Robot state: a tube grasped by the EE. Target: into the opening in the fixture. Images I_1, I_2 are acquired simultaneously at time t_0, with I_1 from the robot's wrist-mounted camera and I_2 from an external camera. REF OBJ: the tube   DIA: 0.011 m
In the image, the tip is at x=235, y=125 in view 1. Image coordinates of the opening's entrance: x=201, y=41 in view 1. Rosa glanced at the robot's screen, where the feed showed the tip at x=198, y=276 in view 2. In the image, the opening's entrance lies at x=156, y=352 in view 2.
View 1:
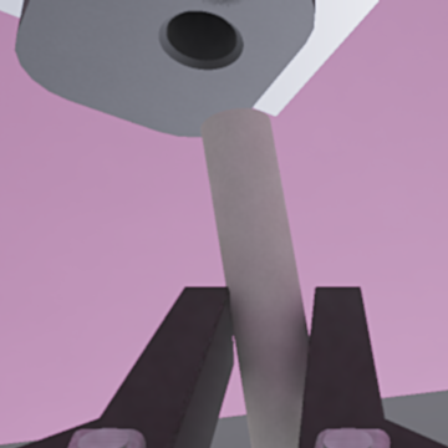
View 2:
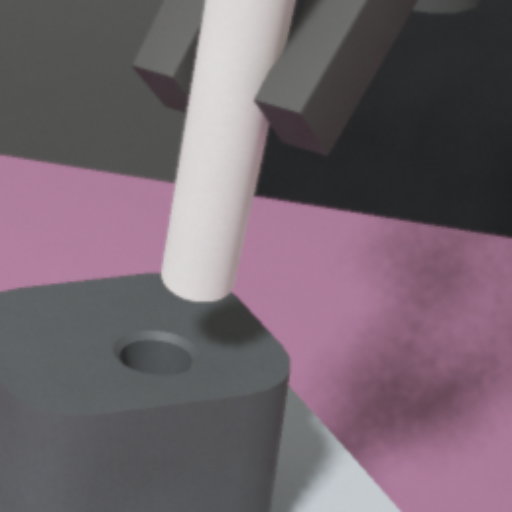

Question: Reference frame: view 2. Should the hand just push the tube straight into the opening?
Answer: Not yet. Swing the tube's tail end 3° left and 15° away from the camera, pivoting on its tip. Shift the tube 5.3 mm left and 3.8 mm away from the camera. Then slide it straight in.
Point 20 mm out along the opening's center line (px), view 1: x=192, y=142
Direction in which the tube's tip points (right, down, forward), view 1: [-0.18, -0.96, 0.21]
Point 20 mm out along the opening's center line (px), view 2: x=166, y=241
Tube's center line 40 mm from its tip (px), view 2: x=239, y=58
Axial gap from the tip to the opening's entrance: 16.5 mm
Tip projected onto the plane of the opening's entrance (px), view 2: x=188, y=368
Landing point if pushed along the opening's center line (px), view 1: x=241, y=43

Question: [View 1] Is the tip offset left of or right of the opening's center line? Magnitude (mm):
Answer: Right, 6.5 mm

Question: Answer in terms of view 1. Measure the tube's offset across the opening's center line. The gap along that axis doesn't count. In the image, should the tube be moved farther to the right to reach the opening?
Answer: No
